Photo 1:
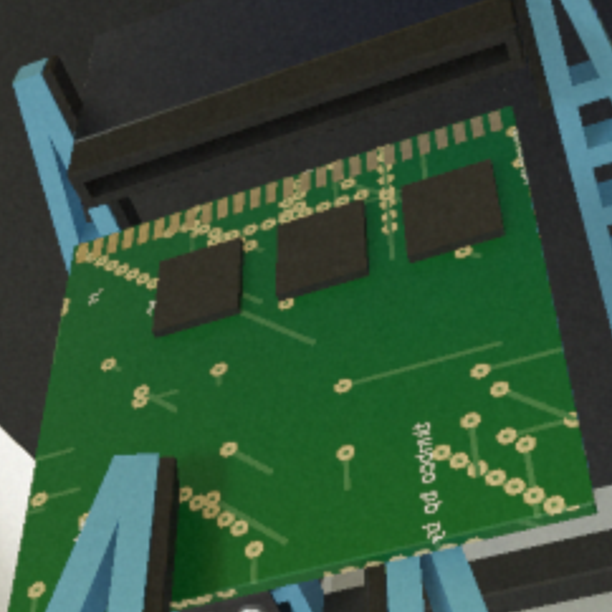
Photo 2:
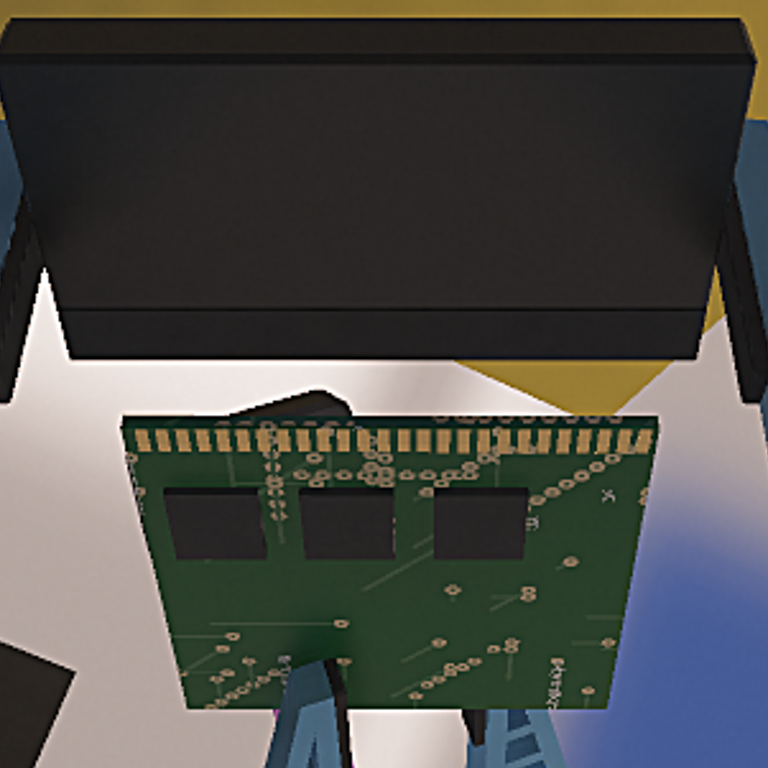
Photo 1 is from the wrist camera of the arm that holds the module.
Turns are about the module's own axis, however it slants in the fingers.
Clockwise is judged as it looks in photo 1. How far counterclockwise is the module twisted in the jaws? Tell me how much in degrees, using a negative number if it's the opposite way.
20

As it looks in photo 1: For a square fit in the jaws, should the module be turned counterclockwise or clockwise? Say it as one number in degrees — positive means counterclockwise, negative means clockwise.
-20

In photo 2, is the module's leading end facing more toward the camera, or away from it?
Toward

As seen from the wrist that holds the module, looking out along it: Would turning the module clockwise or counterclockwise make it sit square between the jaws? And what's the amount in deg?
Clockwise, 20°
